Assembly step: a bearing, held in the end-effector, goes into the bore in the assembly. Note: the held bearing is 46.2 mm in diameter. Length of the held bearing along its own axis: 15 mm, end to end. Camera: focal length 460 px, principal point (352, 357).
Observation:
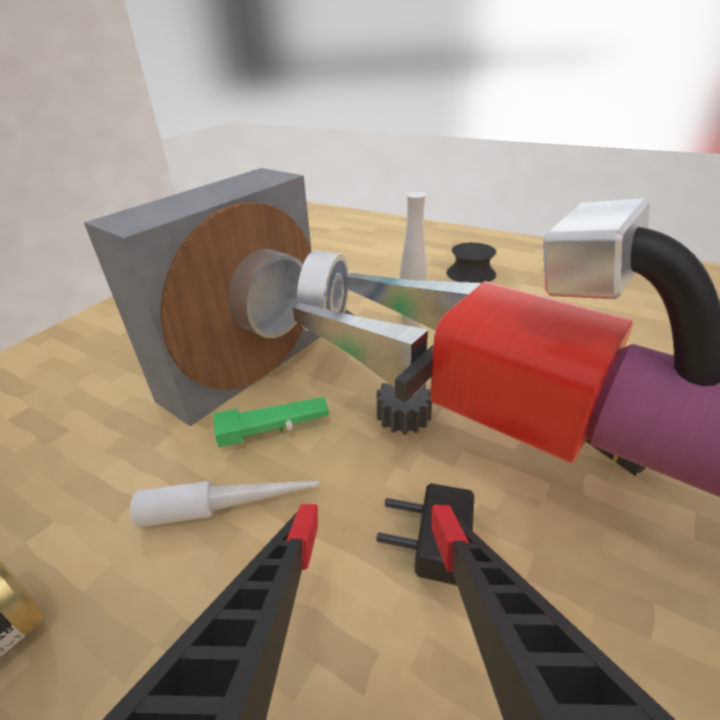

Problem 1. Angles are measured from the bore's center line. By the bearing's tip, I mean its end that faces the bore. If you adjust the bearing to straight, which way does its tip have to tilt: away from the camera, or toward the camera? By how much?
Away from the camera, 18 degrees

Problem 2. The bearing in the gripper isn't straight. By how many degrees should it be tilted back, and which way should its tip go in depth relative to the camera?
18°, tip away from the camera

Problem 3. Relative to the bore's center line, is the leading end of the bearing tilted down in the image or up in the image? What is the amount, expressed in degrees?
12° down

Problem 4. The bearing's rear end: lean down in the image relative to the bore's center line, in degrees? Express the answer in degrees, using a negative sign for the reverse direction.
-12

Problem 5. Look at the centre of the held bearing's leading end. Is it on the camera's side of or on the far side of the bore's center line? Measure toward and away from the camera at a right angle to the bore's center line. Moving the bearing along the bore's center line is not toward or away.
far side

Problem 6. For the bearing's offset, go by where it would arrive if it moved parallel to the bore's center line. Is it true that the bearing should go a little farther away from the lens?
No
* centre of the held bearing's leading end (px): (312, 291)
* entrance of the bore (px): (280, 297)
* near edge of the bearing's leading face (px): (298, 282)
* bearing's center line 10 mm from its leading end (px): (328, 293)
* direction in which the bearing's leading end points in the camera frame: [-0.96, -0.15, 0.24]
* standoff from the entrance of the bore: 20 mm
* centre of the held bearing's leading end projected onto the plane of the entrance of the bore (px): (287, 282)
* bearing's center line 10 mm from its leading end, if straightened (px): (325, 295)
